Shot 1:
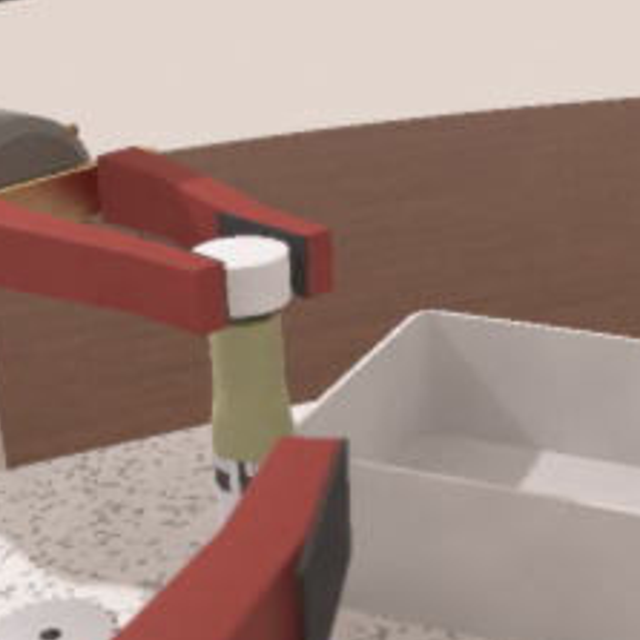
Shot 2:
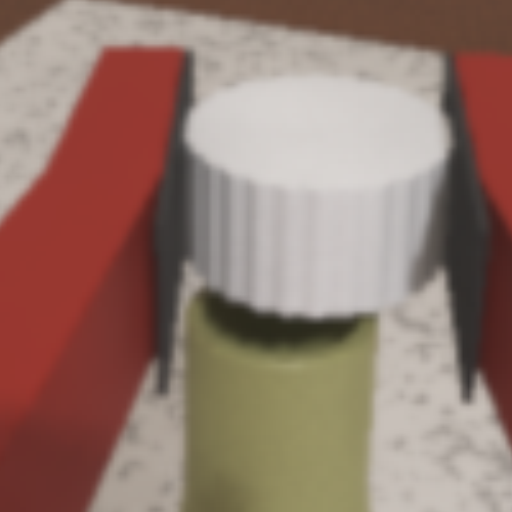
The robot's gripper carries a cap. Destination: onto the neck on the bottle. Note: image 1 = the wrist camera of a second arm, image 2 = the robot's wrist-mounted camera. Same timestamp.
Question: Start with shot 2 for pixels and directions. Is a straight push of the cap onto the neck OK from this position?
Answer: No. Shift the cap 3 mm left and 3 mm closer to the camera. Then slide it straight on.
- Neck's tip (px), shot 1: (244, 312)
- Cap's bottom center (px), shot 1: (241, 299)
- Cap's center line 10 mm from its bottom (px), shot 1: (238, 262)
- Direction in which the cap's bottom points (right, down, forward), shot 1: [0.00, 0.86, 0.51]
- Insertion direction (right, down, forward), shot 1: [0.00, 0.86, 0.51]
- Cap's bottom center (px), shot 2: (314, 248)
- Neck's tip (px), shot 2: (282, 310)
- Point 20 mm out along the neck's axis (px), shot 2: (286, 125)
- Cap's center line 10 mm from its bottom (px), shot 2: (318, 156)
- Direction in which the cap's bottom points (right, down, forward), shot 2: [0.00, 0.90, 0.44]
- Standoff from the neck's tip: 5 mm
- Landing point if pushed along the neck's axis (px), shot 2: (312, 294)
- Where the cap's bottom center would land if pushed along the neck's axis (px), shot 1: (242, 318)
